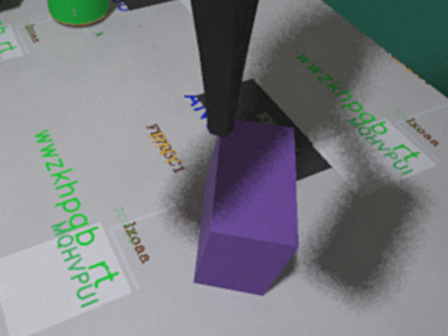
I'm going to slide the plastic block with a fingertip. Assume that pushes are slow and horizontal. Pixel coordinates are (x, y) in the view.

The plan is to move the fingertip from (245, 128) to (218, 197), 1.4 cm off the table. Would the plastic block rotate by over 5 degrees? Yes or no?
Yes
